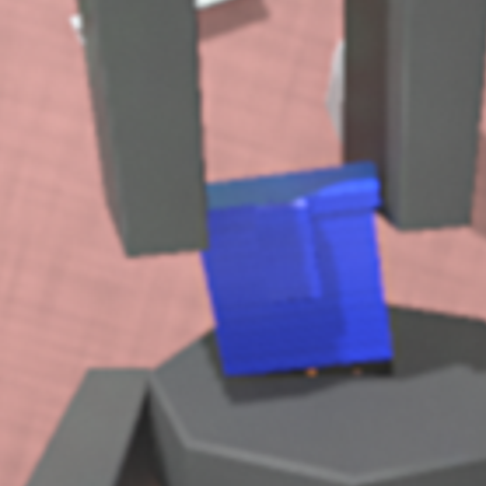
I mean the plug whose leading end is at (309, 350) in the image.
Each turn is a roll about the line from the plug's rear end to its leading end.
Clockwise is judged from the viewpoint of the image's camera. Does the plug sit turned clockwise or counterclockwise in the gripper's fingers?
Clockwise
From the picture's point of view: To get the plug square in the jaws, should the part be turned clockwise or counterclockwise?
Counterclockwise
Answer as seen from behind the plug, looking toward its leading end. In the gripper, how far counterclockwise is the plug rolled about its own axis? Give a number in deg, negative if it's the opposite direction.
-17
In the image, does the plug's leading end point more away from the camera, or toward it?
Away
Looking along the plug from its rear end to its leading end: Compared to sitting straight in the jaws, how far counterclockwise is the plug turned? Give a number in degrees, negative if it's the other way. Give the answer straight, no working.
-17
